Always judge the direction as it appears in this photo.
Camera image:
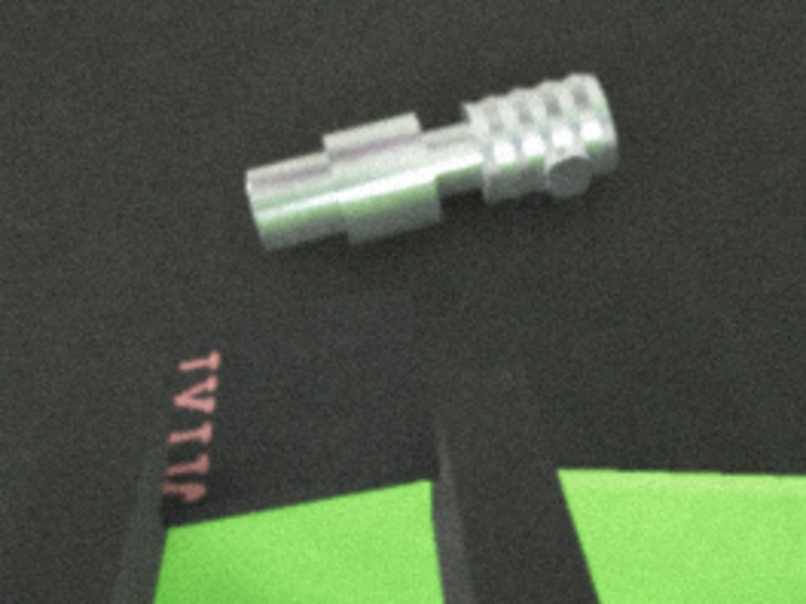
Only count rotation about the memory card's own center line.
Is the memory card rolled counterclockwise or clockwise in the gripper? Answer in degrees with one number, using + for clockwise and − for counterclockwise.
-12
